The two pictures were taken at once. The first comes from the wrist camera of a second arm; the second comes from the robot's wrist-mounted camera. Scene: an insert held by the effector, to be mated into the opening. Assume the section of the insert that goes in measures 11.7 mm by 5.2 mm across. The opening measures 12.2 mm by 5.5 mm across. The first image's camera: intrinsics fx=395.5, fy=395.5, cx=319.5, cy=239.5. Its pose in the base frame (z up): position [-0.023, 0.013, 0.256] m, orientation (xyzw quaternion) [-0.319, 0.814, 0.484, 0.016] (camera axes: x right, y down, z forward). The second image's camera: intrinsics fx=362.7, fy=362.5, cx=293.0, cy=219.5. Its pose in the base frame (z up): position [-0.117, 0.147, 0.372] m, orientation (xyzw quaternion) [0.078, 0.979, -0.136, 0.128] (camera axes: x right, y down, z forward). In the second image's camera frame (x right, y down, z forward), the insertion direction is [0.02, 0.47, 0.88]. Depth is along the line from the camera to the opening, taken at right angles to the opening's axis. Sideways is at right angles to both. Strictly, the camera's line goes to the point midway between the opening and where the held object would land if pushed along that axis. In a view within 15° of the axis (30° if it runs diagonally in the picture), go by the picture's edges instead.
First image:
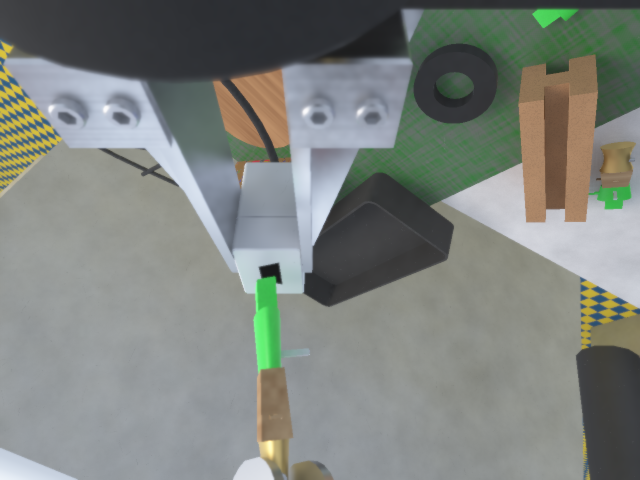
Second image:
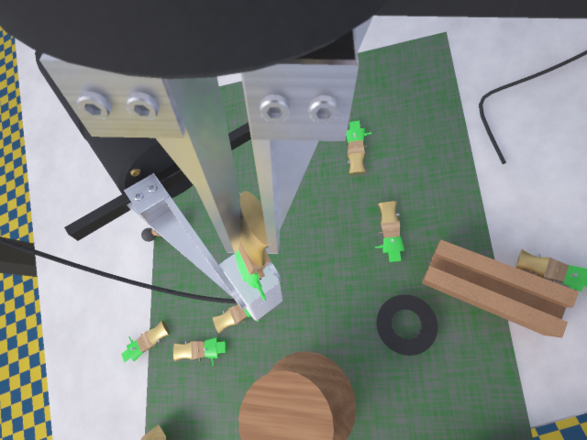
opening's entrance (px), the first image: (270, 274)
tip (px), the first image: (264, 283)
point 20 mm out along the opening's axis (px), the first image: (265, 337)
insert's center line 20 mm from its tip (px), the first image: (268, 352)
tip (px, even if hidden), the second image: (245, 272)
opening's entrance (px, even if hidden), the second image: (248, 272)
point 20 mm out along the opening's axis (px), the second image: (243, 257)
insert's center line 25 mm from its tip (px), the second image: (248, 255)
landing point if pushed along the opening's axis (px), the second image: (246, 274)
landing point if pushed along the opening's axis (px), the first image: (265, 273)

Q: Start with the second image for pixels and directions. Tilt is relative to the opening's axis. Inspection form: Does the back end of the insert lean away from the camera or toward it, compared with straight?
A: The back end leans 8° toward the camera.

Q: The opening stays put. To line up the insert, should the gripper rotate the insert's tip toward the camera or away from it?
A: Rotate the tip 8° toward the camera.

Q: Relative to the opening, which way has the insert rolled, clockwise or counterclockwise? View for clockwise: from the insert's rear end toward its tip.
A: clockwise

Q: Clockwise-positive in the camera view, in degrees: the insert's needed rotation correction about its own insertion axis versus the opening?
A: -11°

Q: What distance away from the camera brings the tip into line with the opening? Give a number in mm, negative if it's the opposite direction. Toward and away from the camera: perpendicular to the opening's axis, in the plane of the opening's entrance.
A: 0.3

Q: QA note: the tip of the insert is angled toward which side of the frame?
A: Left

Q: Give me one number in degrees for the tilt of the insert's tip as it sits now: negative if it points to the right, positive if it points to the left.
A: +9°
